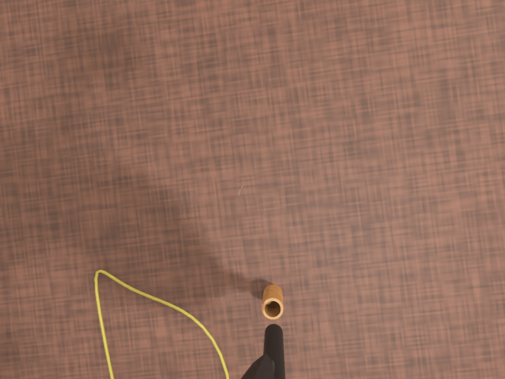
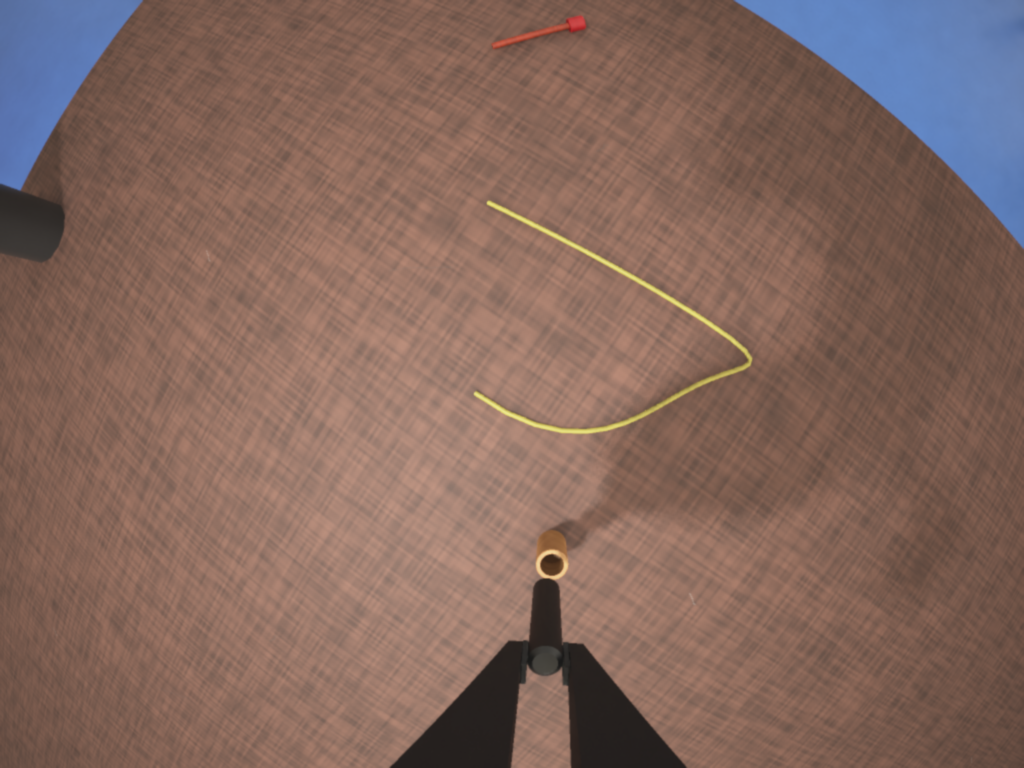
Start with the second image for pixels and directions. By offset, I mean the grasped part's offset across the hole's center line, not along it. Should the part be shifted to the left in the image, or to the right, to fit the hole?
It should be shifted to the right.

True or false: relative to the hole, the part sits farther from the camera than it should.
False
